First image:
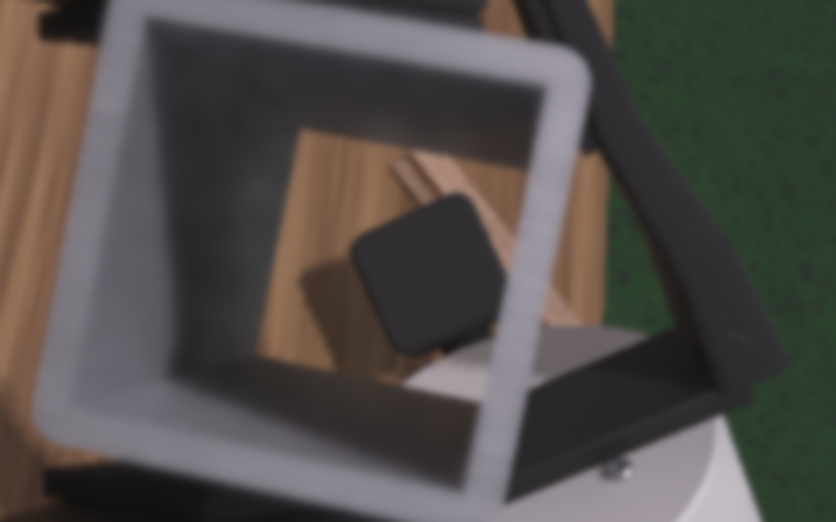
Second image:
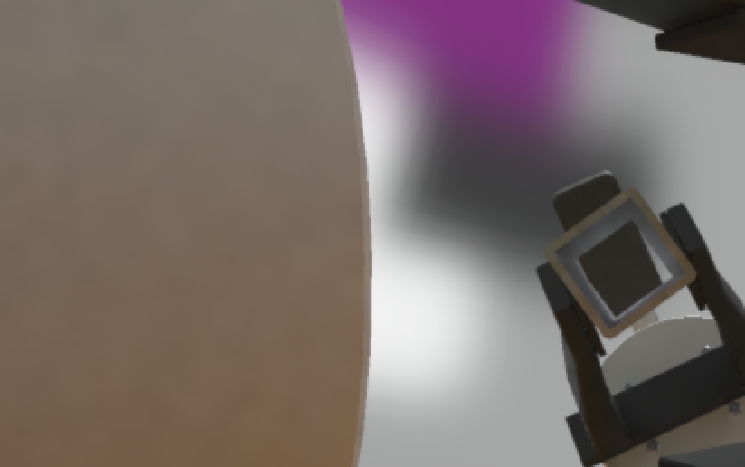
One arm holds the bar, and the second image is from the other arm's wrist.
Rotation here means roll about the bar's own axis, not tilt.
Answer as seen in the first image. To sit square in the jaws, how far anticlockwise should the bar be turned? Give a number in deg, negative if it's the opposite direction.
+11
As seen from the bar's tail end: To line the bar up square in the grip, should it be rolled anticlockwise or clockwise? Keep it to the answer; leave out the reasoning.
anticlockwise
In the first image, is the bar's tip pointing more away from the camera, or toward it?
away
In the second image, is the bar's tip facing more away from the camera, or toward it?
toward
